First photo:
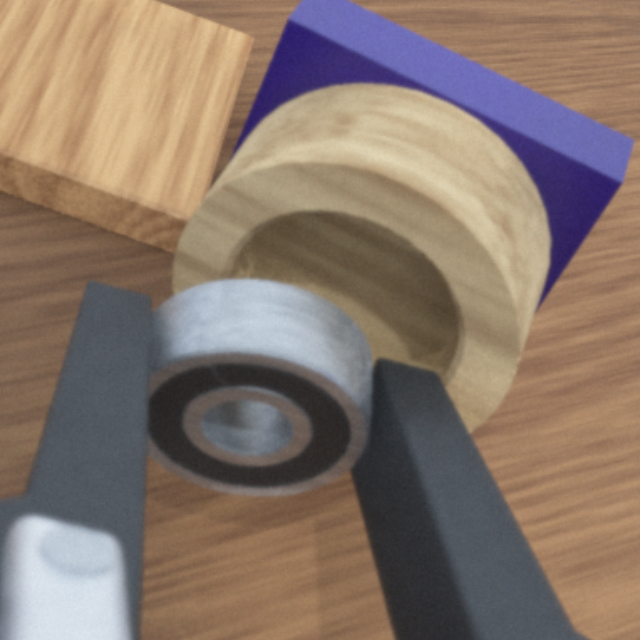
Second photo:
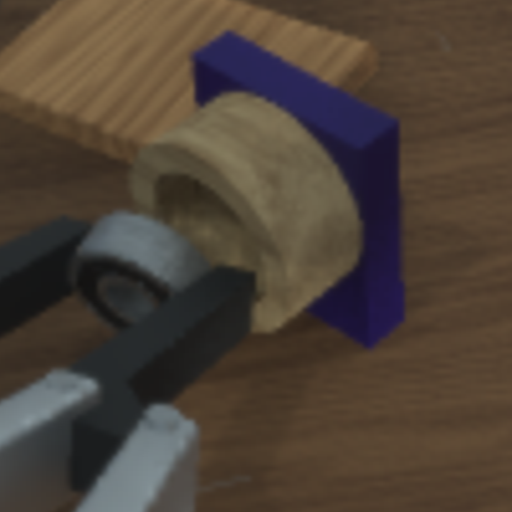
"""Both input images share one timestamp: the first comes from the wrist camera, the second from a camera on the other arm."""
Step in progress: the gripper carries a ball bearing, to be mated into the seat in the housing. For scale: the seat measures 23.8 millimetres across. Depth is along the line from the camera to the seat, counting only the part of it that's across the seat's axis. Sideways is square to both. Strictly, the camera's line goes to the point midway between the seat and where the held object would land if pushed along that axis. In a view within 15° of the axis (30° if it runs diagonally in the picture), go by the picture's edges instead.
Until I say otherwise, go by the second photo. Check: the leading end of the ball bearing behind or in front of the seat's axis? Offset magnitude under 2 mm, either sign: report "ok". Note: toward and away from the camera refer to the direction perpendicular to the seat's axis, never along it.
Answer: behind
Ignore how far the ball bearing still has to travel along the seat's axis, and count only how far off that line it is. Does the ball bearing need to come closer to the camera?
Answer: Yes.
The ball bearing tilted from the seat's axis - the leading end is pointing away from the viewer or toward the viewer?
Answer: away
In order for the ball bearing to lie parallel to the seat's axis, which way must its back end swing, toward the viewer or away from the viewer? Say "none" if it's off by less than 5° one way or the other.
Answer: away
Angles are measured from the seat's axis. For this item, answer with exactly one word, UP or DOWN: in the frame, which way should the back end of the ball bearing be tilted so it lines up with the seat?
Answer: UP
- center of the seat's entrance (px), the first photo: (338, 319)
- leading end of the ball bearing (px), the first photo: (254, 359)
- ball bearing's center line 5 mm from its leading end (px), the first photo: (250, 399)
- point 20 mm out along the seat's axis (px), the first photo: (273, 447)
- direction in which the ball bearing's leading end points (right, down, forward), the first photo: [0.13, -0.73, 0.67]
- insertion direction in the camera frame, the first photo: [0.38, -0.55, 0.74]
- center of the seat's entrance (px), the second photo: (208, 240)
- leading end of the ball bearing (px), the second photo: (155, 263)
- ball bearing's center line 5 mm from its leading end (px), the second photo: (140, 286)
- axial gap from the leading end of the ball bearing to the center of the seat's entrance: 6.9 mm
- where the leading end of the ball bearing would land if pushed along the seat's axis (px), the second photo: (186, 241)
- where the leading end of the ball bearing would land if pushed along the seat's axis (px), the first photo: (277, 318)
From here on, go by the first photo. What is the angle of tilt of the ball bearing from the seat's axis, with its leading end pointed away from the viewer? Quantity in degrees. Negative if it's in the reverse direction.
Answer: -6
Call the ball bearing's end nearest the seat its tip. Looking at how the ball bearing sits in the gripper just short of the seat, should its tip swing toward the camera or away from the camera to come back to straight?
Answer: Its tip should swing 6° away from the camera.
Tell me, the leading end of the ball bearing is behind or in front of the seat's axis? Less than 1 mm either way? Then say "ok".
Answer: behind
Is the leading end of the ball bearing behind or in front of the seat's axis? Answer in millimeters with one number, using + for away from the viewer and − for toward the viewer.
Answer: 3.8
